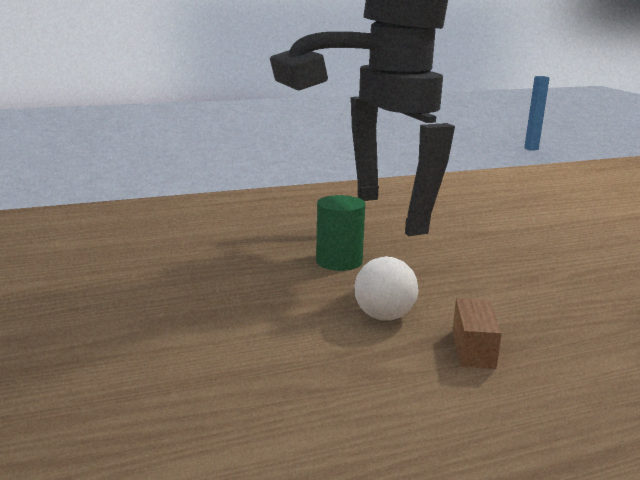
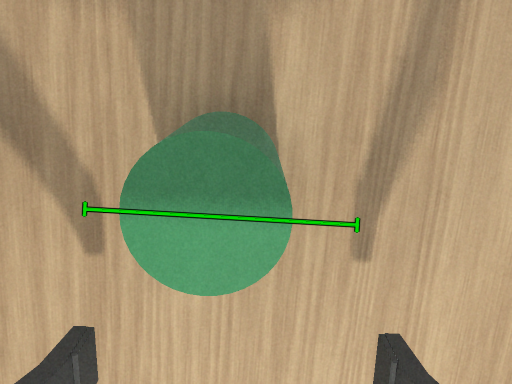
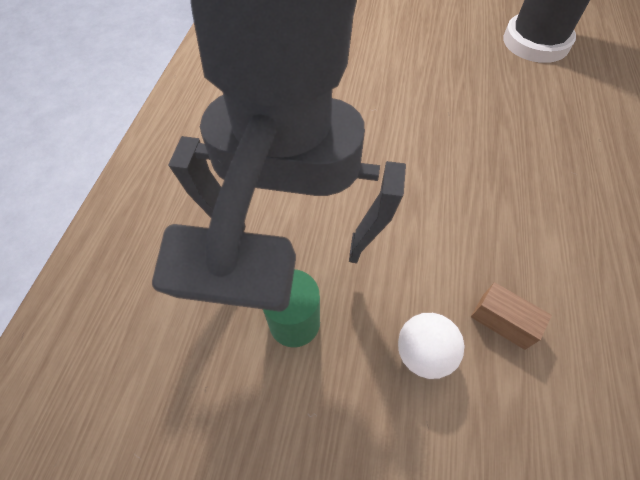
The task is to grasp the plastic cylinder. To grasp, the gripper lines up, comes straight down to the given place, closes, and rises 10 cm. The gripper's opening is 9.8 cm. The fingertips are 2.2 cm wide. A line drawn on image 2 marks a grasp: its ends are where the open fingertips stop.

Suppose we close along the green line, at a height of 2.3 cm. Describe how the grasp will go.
It's held firmly, and lifts cleanly.
